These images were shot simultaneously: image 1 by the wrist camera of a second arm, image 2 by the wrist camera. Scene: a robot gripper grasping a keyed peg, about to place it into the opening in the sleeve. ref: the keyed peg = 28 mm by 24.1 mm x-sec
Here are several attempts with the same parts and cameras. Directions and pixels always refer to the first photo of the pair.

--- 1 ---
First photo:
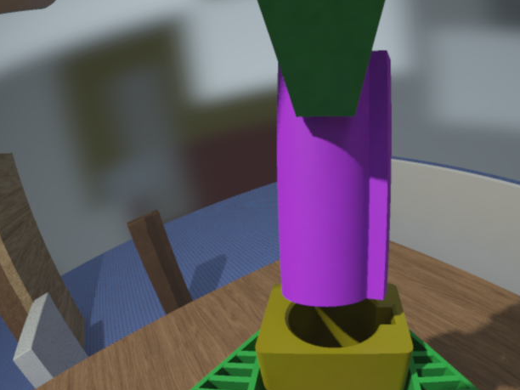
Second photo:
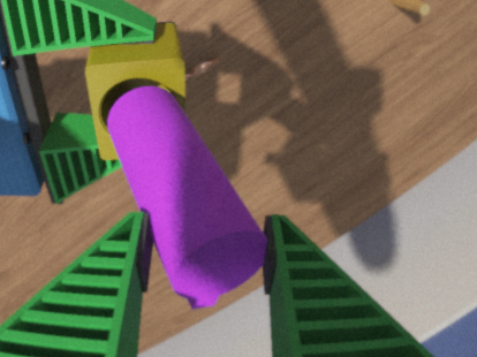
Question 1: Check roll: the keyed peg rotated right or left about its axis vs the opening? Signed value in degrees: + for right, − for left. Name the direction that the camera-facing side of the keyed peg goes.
-17
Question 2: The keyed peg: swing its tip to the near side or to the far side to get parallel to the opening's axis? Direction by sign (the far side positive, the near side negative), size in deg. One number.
+14
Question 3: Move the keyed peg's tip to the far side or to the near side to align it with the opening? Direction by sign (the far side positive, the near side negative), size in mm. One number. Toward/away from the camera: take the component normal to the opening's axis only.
-2
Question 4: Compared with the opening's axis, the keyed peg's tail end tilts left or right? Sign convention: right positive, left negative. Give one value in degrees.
0
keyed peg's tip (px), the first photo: (326, 289)
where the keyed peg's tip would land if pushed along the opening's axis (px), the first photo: (327, 309)
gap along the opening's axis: 7 mm

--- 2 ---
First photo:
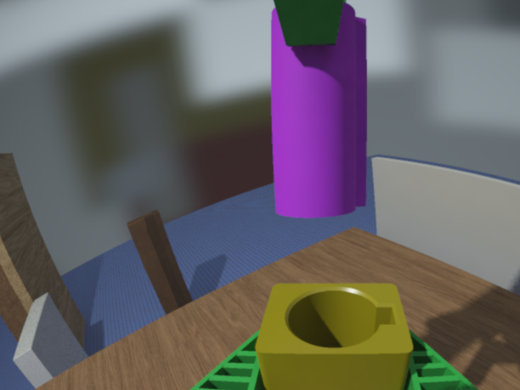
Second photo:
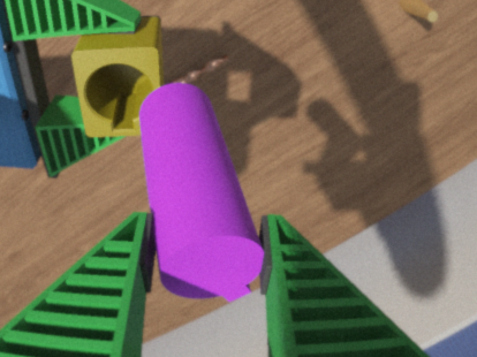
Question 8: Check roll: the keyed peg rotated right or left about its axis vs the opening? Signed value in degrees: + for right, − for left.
+27
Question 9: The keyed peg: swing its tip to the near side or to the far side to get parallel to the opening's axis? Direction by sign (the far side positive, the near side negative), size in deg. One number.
+8
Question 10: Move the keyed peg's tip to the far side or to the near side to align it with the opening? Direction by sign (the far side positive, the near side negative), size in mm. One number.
-22
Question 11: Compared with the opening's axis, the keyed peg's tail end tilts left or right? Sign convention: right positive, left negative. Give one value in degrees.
0
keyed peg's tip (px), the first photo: (315, 209)
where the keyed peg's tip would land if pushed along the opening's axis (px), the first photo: (317, 273)
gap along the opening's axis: 23 mm

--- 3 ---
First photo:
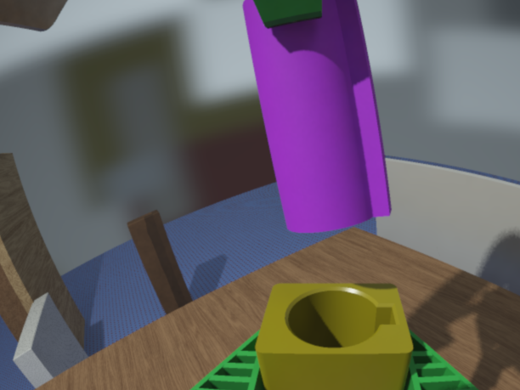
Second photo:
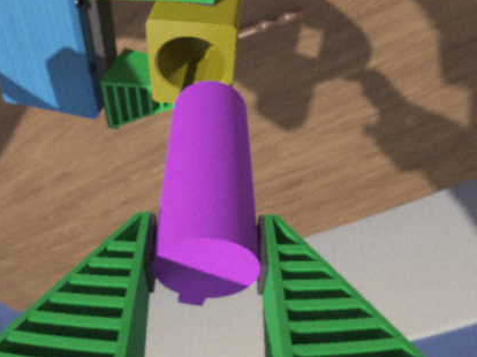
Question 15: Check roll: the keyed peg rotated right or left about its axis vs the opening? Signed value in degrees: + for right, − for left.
-13
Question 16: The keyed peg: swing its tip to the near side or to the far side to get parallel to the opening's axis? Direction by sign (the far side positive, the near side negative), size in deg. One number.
+6
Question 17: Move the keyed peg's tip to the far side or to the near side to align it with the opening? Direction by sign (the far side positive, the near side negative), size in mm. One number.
-10
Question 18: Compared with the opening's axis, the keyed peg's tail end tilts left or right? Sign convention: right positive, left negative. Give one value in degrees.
-9
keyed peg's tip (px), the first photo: (331, 217)
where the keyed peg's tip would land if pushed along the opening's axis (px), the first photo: (331, 292)
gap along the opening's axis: 24 mm

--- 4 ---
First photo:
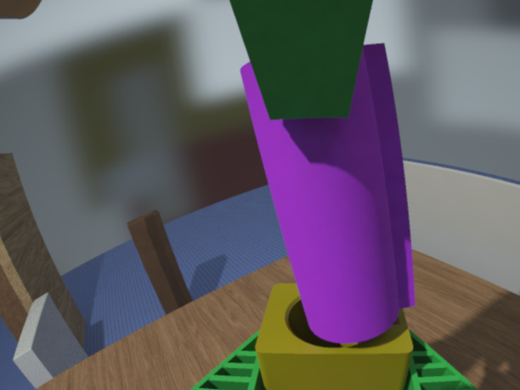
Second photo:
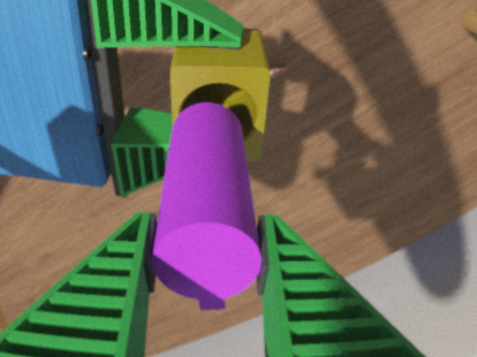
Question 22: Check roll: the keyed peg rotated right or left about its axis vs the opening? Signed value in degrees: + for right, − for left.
+6
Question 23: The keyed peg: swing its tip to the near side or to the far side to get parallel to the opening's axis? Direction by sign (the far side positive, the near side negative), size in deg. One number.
0
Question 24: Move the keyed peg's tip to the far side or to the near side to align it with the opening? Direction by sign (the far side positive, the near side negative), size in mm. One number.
+4
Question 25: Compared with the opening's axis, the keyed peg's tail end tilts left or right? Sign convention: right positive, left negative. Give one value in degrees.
-10
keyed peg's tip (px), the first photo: (353, 311)
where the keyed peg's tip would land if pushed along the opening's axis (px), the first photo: (352, 322)
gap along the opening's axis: 4 mm
